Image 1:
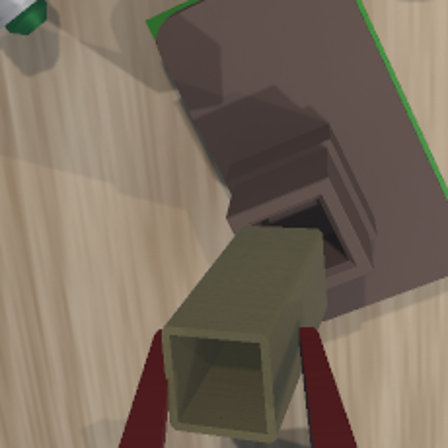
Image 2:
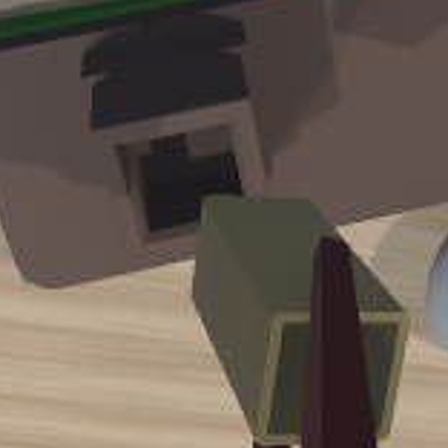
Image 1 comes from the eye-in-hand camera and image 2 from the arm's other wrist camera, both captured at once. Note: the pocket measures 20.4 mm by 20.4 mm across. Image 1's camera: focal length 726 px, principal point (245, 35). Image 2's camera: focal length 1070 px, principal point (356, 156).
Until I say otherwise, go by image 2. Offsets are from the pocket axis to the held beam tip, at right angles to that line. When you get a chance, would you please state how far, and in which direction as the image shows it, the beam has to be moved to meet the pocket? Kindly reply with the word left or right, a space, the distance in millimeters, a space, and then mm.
left 10 mm

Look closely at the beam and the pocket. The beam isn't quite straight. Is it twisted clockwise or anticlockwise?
clockwise

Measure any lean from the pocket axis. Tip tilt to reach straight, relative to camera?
9° toward the camera.

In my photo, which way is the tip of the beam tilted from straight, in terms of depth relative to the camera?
Away from the camera

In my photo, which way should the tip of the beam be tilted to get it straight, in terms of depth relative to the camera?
Toward the camera

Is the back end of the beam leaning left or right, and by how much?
Right, 9°

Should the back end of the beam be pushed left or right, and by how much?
Left, 9°

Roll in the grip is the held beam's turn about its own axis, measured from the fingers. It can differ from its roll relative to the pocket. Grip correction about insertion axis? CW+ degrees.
+4°

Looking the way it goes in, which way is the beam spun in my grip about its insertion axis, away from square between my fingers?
Counterclockwise

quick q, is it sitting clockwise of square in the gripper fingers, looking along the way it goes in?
no
